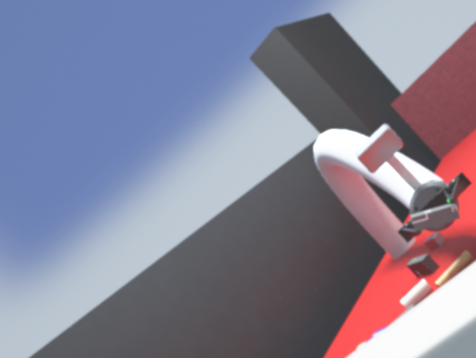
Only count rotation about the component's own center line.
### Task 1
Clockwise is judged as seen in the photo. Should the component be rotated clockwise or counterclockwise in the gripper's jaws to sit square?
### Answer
counterclockwise
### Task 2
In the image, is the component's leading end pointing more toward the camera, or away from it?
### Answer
toward
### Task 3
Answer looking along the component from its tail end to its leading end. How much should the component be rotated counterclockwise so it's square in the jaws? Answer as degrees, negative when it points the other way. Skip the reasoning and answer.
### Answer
-27.1
